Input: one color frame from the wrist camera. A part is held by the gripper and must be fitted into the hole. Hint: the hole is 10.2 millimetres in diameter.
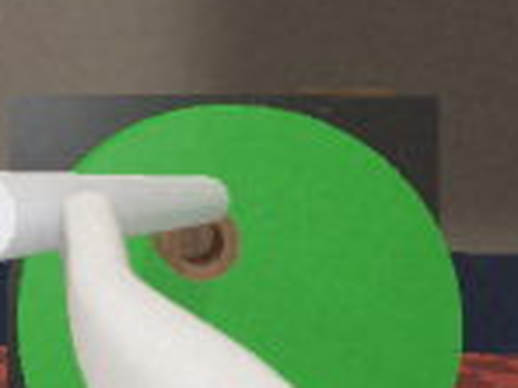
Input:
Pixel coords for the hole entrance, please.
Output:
(201,242)
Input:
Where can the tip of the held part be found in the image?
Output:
(206,200)
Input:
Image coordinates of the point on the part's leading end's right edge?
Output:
(229,200)
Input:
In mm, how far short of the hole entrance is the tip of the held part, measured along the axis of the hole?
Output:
Unclear from nearly end-on: roughly 0 to 20 mm. A side view would help.
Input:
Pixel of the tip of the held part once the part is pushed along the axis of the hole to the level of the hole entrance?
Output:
(203,198)
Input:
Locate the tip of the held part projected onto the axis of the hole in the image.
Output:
(204,245)
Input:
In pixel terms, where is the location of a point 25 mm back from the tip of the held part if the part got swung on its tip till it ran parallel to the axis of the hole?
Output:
(233,214)
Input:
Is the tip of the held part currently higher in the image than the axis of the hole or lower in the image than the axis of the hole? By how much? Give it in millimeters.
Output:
9.8 mm higher
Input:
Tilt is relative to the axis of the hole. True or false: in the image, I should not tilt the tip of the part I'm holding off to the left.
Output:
False
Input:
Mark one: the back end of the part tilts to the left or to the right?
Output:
left
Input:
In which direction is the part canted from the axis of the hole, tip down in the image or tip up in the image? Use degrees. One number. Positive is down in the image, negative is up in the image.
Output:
5
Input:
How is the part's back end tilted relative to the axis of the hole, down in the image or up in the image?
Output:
Up
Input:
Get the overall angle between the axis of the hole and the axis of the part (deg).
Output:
24
